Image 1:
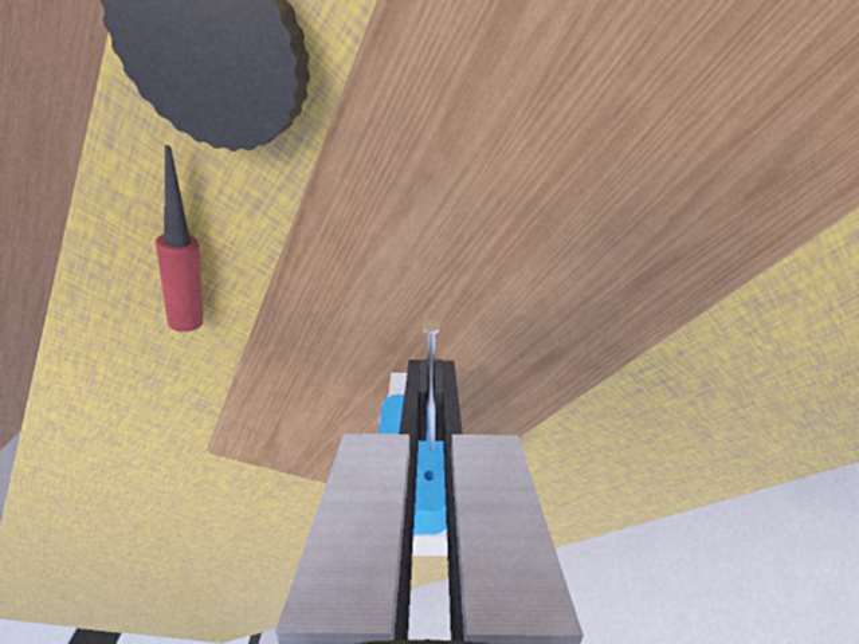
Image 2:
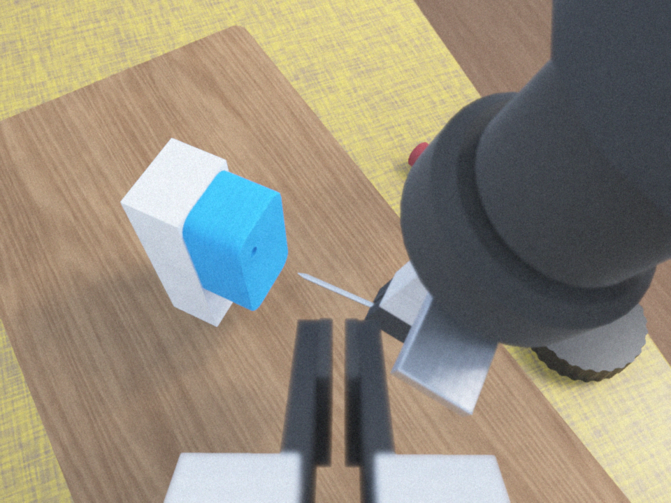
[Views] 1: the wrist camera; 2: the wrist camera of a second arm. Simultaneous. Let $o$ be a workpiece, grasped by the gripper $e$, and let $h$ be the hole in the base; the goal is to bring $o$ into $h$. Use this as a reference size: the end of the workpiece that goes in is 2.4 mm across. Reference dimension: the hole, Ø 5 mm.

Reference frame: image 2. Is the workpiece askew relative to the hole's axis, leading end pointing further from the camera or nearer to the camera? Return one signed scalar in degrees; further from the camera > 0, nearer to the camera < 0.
0
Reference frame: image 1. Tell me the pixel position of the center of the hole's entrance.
(429, 475)
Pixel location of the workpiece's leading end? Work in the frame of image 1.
(431, 452)
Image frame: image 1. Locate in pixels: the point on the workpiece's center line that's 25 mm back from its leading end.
(431, 417)
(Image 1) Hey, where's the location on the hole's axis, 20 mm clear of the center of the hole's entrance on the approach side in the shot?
(428, 453)
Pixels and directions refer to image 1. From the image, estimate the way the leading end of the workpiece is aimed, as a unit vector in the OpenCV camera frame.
[0.00, 0.75, 0.66]
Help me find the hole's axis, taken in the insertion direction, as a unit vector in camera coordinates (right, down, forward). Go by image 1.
[0.00, 0.75, 0.66]
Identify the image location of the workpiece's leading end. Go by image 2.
(297, 273)
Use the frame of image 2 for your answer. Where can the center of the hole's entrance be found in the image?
(253, 252)
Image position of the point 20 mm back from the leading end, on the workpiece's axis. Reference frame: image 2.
(341, 292)
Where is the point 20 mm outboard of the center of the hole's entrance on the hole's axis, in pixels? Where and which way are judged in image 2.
(295, 270)
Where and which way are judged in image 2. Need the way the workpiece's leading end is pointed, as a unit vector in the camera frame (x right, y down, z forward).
[-0.90, -0.38, 0.22]
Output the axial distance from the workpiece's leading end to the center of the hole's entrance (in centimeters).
2.2 cm
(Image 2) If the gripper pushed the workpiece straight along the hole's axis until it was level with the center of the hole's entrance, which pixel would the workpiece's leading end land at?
(252, 253)
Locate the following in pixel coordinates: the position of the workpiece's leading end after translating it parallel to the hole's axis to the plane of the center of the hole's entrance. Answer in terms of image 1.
(431, 476)
